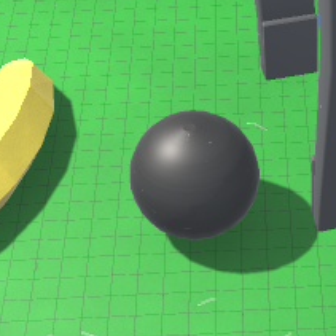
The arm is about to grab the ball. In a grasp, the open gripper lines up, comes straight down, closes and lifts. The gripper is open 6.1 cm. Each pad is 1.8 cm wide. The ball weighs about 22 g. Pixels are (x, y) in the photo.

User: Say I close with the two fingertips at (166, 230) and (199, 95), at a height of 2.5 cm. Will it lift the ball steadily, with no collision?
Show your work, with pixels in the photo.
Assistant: Way in: clear.
The fingers overlap it by 1.6 cm from their tips.
Width at the pads: 3.9 cm
Once gripped, the pads press on it about 10° from head-on.
Weight: about 22 g
Center of mass: (194, 175), 0.4 cm horizontally from the middle of where it's gripped
The pads can hold that.
Answer: Yes.
